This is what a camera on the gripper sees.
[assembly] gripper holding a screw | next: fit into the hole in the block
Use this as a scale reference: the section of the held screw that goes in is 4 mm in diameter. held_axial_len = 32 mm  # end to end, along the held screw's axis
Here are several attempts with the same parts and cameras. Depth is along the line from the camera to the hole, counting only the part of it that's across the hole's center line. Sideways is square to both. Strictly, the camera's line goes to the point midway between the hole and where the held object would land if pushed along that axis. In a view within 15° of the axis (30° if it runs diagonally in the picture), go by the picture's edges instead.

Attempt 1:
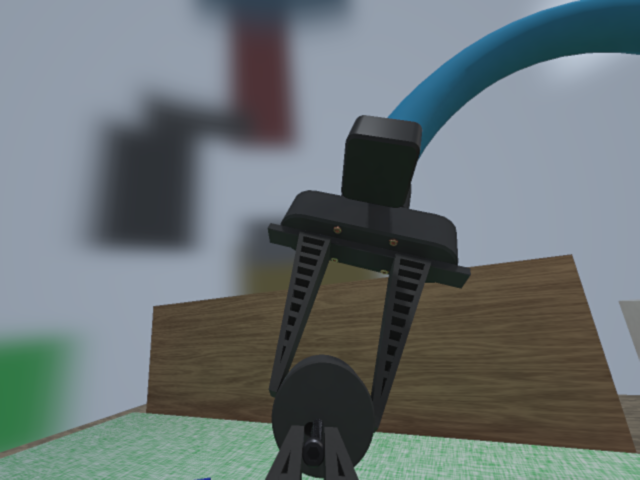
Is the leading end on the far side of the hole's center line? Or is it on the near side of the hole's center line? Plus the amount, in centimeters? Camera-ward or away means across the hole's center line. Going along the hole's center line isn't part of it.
Near side, 0.18 cm
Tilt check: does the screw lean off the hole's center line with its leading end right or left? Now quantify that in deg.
Right, 2°
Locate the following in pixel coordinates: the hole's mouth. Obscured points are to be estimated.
(310, 429)

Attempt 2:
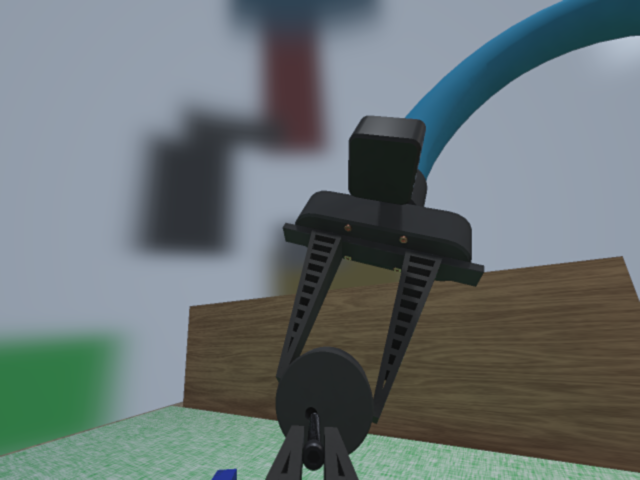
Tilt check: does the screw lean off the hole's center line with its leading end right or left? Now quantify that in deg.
Left, 6°
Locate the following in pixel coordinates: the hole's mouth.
(311, 414)

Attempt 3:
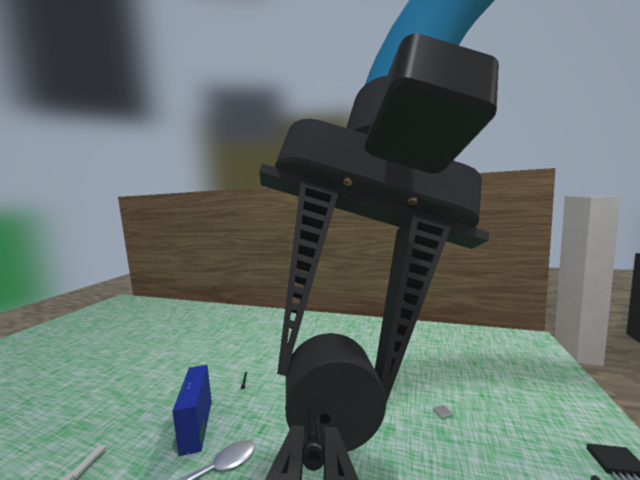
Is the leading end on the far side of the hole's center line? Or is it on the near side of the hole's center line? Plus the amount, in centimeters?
Near side, 0.19 cm
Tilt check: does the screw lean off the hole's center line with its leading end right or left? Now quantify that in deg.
Right, 2°
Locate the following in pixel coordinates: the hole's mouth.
(324, 419)

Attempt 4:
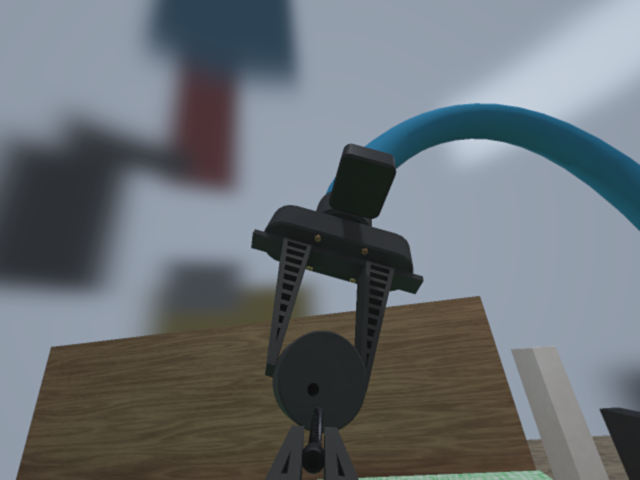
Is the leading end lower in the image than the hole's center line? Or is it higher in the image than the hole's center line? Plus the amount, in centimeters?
Lower, 0.74 cm
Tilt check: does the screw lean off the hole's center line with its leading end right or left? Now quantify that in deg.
Right, 16°
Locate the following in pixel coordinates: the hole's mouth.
(313, 389)

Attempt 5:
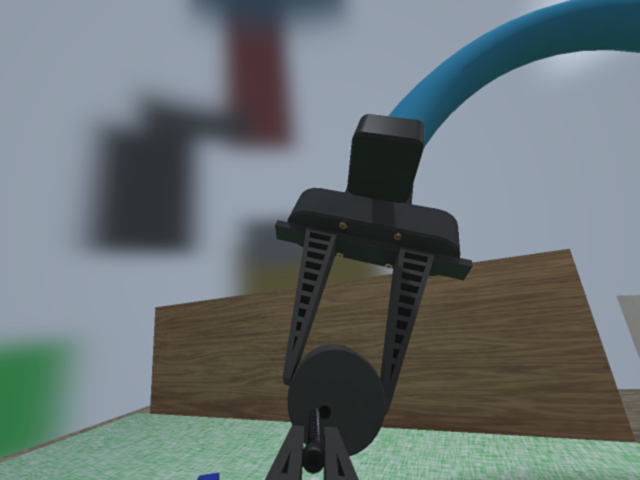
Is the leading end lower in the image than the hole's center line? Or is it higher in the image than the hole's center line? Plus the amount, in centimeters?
Higher, 0.12 cm
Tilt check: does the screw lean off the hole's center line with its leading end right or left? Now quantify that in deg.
0°
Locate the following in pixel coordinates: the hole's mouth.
(324, 412)
